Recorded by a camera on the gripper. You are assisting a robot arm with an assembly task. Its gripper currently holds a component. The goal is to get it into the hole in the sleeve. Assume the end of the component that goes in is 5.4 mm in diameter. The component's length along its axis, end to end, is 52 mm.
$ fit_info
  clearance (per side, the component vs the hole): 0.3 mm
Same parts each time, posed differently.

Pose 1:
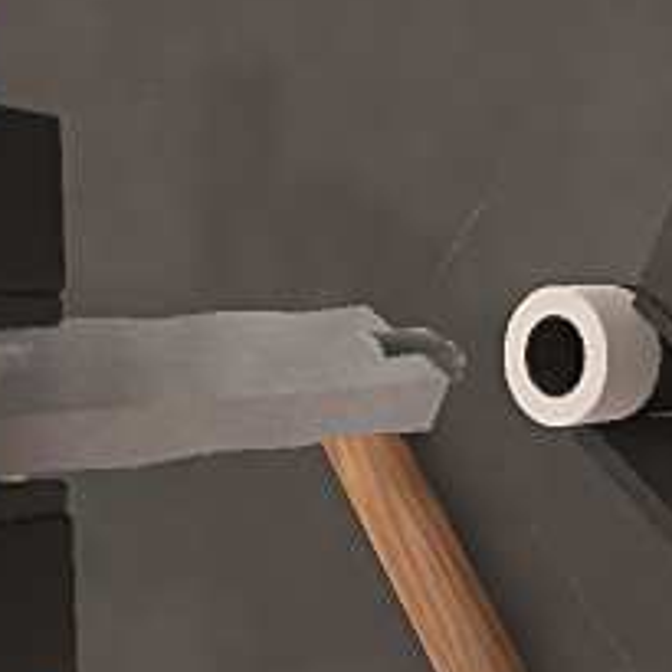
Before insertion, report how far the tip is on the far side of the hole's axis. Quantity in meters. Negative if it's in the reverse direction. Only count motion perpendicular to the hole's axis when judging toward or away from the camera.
0.0000
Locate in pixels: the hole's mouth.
[554, 356]

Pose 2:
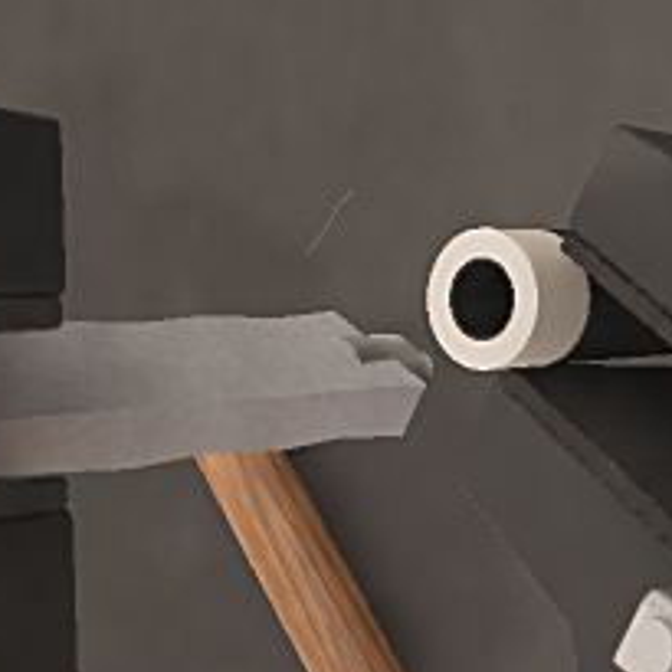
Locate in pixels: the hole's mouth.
[481, 299]

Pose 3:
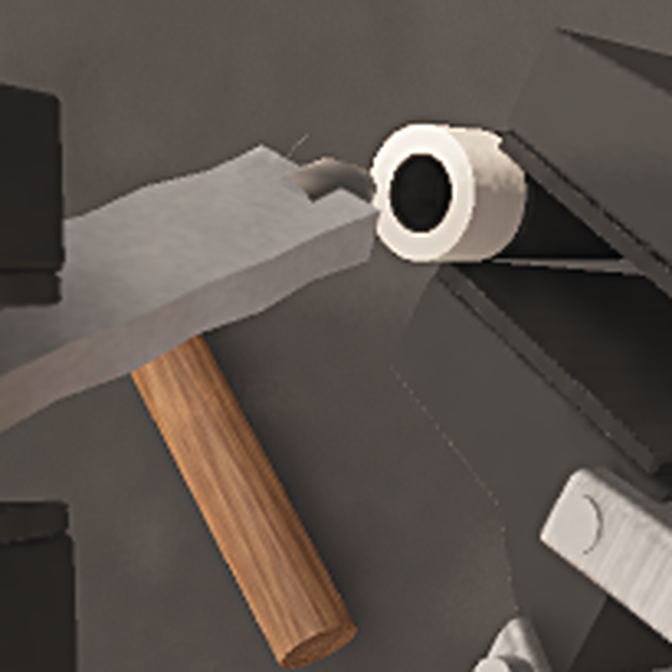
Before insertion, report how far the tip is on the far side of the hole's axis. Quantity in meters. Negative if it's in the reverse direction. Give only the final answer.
-0.0045
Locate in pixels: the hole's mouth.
[420, 192]

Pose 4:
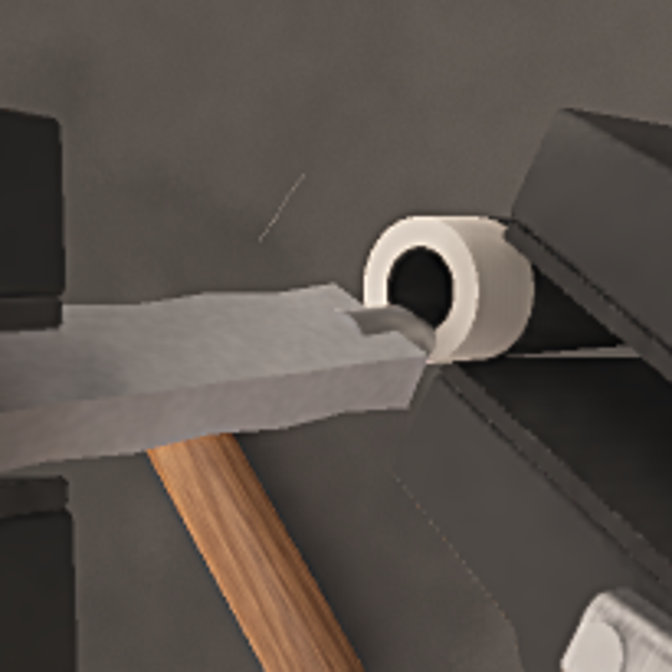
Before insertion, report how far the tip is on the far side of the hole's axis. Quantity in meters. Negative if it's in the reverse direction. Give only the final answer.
-0.0002
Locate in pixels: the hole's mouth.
[420, 290]

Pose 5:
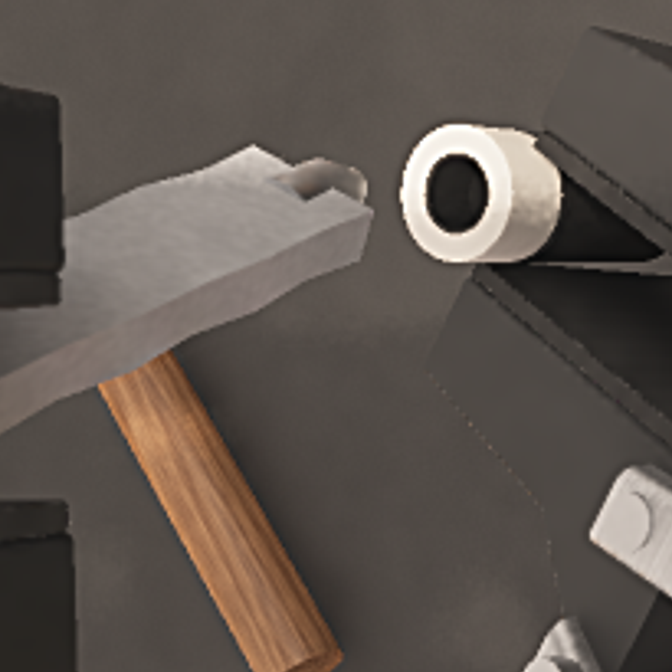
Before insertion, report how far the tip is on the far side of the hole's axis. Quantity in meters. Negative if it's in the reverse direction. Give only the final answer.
0.0001
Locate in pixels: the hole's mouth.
[456, 193]
